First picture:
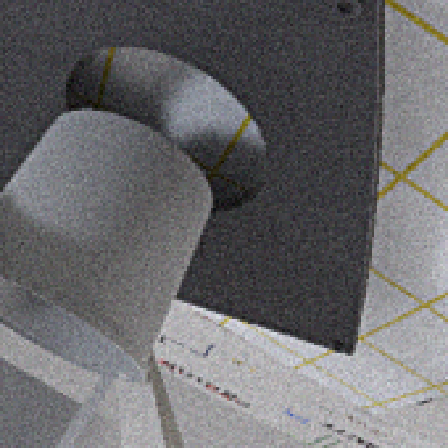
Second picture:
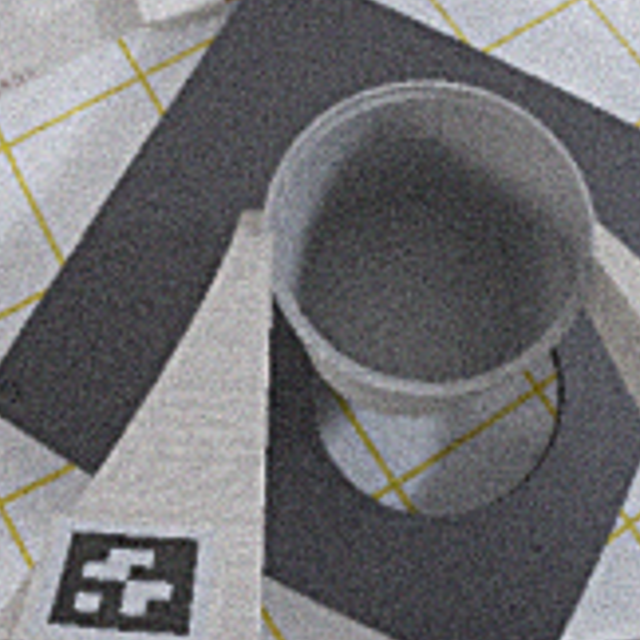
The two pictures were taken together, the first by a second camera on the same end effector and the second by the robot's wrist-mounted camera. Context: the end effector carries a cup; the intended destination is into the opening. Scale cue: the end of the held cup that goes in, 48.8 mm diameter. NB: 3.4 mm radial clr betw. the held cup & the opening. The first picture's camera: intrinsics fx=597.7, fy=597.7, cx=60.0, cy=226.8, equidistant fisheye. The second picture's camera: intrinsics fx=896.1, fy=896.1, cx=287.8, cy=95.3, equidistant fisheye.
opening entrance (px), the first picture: [161, 137]
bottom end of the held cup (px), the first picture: [129, 172]
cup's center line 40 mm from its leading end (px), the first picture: [57, 296]
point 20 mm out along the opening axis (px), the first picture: [124, 196]
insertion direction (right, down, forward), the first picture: [0.51, -0.76, 0.40]
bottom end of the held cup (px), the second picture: [411, 307]
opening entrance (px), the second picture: [441, 388]
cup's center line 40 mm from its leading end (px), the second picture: [427, 245]
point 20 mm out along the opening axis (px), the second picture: [459, 372]
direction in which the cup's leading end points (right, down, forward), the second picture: [0.05, 0.49, 0.87]
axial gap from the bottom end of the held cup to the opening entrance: 2.2 mm
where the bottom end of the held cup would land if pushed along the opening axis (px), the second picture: [409, 310]
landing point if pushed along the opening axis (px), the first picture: [132, 166]
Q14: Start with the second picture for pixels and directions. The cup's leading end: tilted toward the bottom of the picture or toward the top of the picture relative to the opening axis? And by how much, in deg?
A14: down, 2 degrees
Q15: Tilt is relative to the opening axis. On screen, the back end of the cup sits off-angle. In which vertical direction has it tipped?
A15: Up
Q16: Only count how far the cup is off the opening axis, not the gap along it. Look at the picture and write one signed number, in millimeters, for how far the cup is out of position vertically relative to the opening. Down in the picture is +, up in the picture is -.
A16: -17.7 mm
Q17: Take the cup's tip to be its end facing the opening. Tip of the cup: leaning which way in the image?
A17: Right
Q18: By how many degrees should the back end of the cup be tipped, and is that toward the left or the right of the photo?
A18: 4°, toward the right.
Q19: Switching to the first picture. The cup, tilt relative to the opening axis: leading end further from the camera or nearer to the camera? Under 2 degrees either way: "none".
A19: nearer
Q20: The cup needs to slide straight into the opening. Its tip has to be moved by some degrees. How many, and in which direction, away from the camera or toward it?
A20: 4 degrees, away from the camera.
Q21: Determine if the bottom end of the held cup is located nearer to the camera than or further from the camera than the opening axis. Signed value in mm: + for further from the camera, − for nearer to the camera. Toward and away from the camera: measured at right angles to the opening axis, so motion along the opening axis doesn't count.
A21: 18.6
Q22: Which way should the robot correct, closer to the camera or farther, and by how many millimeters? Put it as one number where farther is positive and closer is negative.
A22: -18.6 mm
